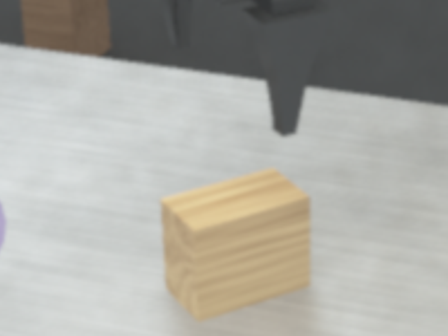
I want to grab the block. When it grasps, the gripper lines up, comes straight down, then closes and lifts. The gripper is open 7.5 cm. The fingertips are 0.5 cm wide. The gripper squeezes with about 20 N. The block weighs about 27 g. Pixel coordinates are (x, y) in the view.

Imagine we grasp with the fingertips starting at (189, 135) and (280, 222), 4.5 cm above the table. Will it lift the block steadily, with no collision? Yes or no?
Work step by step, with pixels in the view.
Way in: clear.
Between the pads: nothing. They close 0.8 cm short of it.
Answer: No
